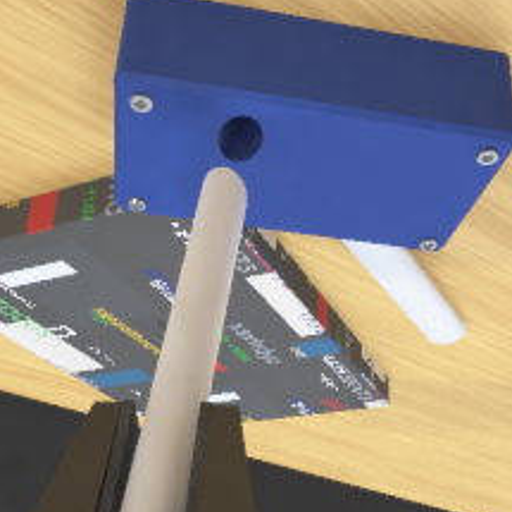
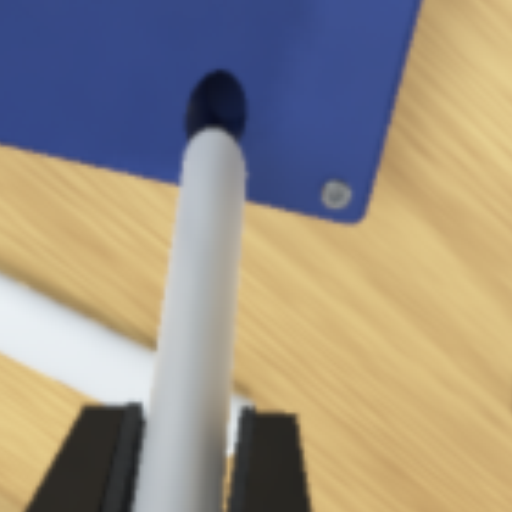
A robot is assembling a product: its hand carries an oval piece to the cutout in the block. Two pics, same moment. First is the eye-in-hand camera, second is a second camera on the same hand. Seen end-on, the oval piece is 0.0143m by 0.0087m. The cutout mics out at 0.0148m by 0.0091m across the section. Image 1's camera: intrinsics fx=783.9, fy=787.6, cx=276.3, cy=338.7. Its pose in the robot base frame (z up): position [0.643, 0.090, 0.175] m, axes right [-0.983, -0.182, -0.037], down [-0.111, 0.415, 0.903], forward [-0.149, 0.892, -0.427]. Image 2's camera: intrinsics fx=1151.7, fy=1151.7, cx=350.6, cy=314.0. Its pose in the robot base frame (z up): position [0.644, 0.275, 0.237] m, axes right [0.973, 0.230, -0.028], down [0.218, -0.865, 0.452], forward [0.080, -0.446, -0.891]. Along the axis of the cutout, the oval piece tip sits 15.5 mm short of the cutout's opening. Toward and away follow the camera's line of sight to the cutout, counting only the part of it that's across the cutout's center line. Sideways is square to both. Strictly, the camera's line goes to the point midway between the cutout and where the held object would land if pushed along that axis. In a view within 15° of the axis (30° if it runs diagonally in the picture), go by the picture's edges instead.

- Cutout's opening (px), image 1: [240, 139]
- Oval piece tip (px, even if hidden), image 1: [225, 193]
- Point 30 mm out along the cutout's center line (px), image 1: [231, 265]
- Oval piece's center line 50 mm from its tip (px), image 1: [177, 408]
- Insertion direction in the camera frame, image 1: [0.04, -0.90, 0.43]
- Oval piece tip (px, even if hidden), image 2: [215, 170]
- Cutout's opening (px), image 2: [215, 117]
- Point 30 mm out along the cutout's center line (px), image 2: [184, 187]
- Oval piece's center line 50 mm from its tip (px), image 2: [187, 428]
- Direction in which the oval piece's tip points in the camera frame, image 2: [-0.03, -0.65, 0.76]
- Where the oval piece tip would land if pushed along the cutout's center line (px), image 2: [228, 135]
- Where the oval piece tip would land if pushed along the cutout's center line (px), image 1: [230, 130]

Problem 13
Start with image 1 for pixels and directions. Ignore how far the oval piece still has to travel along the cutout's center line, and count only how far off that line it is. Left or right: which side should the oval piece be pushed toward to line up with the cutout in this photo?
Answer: right

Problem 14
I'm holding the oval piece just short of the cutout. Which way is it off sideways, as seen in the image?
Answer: Left.

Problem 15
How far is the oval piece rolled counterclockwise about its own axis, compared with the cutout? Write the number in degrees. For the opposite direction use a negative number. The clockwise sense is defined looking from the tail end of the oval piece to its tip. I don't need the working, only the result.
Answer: 11.2

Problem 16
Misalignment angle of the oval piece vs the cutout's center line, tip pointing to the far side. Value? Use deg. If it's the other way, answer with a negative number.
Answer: 12.9

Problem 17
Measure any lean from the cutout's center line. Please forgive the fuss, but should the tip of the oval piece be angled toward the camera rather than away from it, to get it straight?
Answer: Yes

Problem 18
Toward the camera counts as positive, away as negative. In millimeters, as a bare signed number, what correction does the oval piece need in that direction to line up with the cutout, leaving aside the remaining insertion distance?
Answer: -3

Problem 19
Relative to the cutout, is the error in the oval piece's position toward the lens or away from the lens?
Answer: Toward the lens

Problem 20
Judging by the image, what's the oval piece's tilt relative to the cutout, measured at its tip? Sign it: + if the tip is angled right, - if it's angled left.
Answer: 5.3°

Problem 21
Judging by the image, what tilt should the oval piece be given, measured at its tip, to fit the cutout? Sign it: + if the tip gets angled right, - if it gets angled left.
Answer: -5.3°
